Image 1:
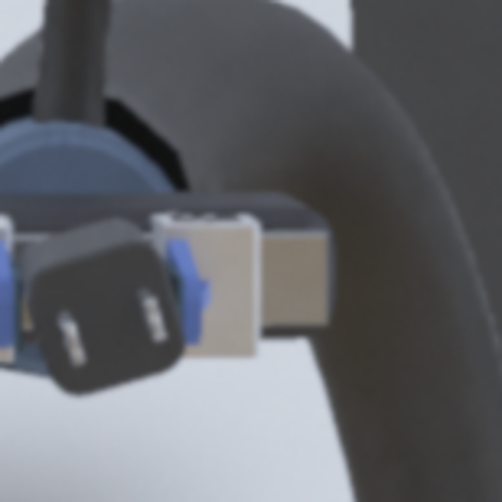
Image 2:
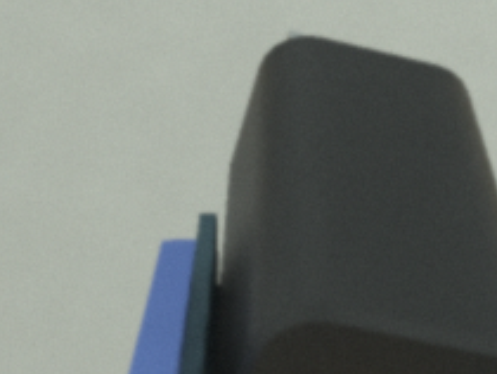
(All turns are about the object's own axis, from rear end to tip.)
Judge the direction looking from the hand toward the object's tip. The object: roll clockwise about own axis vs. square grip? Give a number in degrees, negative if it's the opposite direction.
15.6

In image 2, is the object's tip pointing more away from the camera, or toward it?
away
